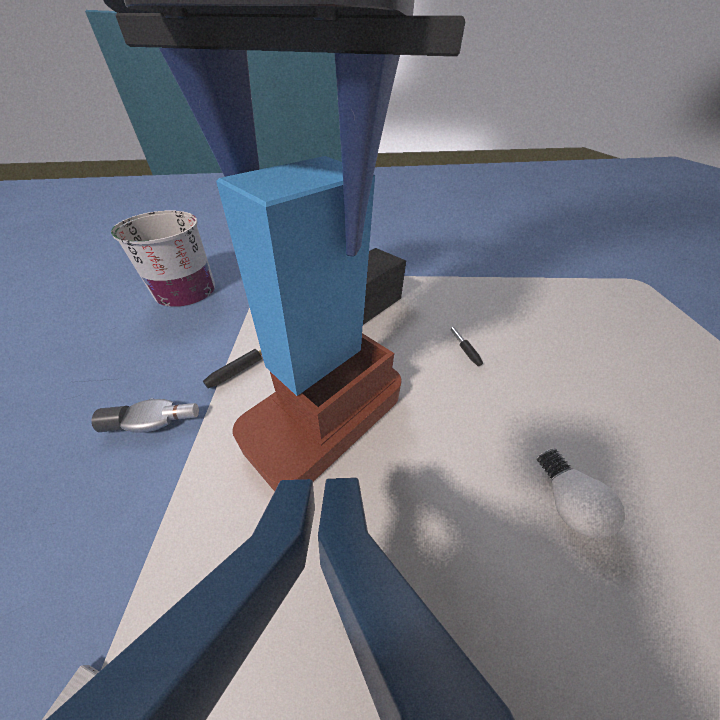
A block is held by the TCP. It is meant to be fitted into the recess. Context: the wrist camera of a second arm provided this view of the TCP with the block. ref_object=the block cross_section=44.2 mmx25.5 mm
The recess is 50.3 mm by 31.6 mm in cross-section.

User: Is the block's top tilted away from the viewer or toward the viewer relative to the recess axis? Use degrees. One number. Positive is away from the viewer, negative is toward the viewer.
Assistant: -2
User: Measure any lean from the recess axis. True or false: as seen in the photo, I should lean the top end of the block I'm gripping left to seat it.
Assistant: True
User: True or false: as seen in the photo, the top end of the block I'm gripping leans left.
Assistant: False
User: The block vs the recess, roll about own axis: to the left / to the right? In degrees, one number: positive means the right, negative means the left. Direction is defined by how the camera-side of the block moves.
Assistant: 0
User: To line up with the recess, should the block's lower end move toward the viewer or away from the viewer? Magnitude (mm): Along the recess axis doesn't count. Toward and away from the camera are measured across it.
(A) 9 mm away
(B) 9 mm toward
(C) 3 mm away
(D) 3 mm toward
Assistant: D
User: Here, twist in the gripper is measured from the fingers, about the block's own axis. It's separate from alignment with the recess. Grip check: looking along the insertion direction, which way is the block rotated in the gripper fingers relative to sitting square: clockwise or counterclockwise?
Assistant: Clockwise
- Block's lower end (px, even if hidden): [314, 359]
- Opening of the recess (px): [334, 362]
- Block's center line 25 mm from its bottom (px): [312, 323]
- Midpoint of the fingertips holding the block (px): [306, 245]
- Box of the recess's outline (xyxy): [277, 327, 387, 407]
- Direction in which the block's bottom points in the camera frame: [-0.06, 0.68, 0.73]
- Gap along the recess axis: 1 mm
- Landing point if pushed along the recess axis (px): [315, 360]
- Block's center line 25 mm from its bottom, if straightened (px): [310, 322]
